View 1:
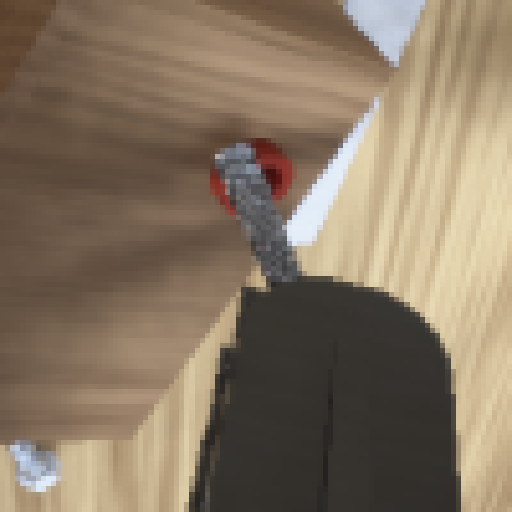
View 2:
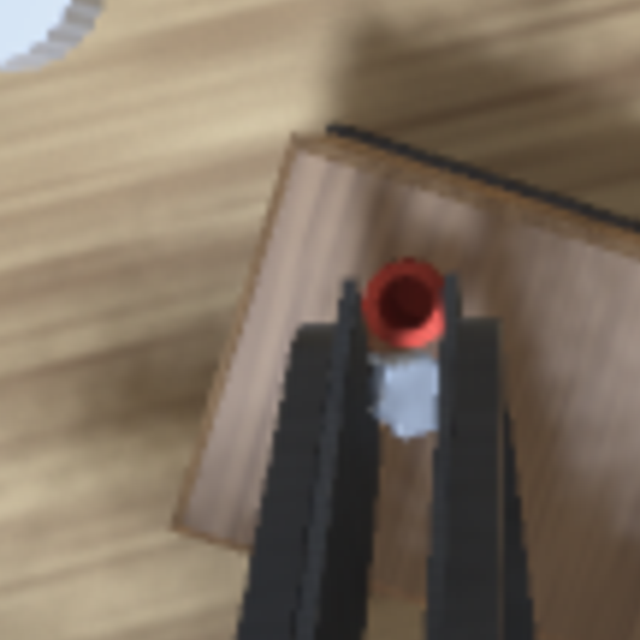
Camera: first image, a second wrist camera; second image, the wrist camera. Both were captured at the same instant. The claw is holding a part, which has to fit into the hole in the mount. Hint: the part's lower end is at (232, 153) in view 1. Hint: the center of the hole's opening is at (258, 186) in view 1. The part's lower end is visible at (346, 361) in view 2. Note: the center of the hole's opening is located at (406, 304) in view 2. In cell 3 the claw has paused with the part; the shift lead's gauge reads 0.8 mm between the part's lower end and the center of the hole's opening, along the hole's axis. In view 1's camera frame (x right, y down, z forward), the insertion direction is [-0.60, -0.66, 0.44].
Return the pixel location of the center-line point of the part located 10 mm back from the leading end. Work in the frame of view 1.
(269, 241)
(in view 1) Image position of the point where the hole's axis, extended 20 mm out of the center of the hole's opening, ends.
(359, 316)
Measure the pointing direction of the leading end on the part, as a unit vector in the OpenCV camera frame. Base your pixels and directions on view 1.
[-0.42, -0.89, 0.20]
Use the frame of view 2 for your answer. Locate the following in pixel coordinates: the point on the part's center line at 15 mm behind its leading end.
(387, 381)
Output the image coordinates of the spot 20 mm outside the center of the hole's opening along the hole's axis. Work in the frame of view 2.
(382, 329)
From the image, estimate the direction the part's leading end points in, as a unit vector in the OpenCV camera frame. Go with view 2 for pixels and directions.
[-0.44, -0.06, 0.89]
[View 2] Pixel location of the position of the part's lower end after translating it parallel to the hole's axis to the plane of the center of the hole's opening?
(347, 360)
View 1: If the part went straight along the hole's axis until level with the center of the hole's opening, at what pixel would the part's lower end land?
(228, 148)
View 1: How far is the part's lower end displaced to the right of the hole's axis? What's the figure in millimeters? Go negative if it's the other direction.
0
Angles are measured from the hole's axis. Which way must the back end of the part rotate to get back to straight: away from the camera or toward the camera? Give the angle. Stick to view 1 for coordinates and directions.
Toward the camera, 17°
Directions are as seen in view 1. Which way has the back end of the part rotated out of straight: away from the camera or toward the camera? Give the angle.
Away from the camera, 17°
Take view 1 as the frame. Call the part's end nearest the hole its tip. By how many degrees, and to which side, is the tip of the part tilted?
14° to the right
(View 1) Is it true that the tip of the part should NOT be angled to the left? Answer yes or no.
no
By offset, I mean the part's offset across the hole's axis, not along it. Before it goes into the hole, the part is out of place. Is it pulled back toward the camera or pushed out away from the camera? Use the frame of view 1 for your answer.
Pulled back
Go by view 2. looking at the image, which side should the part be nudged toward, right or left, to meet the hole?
right
